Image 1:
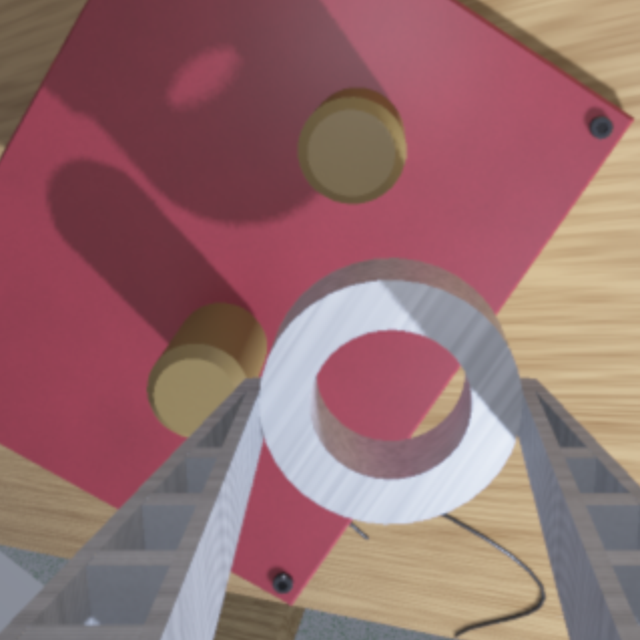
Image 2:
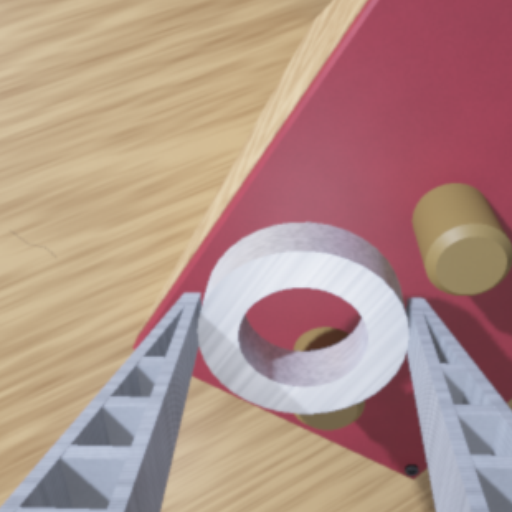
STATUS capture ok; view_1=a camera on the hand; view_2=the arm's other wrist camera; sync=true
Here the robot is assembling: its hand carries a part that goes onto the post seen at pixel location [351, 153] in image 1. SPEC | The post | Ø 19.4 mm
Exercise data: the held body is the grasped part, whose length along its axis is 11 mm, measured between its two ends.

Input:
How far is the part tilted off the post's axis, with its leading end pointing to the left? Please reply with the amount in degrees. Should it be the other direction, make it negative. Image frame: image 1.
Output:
0
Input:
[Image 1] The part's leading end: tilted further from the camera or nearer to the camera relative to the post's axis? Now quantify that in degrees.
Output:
0 degrees
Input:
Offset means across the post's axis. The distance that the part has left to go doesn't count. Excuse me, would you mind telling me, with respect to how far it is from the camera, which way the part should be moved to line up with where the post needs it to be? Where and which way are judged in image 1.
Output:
Nearer the camera
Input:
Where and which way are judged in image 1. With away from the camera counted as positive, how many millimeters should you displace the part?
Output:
-38 mm
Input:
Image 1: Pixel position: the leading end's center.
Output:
[390, 372]
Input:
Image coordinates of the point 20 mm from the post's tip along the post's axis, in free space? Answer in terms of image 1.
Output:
[343, 178]
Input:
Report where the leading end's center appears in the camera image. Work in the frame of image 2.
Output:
[304, 306]
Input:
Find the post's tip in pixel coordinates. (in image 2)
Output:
[328, 410]
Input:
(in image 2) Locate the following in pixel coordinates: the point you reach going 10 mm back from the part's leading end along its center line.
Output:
[302, 336]
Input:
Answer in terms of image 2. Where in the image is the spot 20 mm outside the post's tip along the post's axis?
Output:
[329, 477]
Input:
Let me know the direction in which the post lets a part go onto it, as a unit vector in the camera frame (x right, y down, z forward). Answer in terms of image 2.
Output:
[0.01, -0.51, 0.86]
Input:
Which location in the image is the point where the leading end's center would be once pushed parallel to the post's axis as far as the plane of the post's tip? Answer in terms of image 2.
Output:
[304, 291]
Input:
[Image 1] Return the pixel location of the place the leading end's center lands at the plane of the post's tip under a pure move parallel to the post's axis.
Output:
[390, 358]
